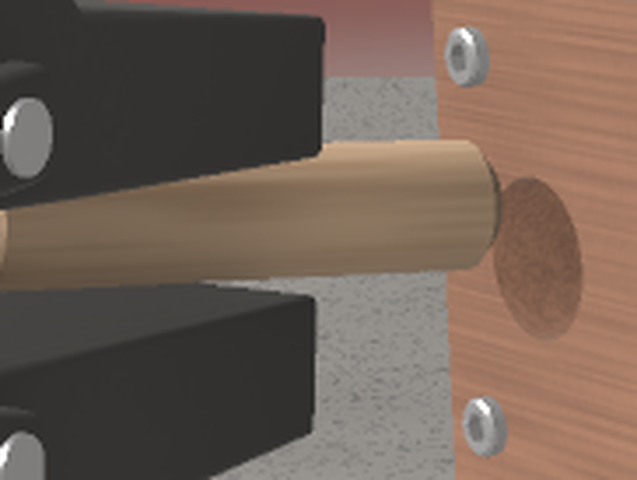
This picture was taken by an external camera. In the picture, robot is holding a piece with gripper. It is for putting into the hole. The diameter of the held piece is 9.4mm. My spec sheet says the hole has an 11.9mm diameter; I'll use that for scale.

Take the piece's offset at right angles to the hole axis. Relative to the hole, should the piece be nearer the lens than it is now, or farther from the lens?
Nearer
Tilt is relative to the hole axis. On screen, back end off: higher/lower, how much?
Higher, 6°
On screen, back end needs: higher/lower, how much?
Lower, 6°
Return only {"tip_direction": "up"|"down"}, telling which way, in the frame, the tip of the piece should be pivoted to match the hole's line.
{"tip_direction": "up"}
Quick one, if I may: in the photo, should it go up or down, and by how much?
Down, 4 mm
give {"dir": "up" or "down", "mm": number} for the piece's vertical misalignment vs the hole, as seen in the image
{"dir": "up", "mm": 4}
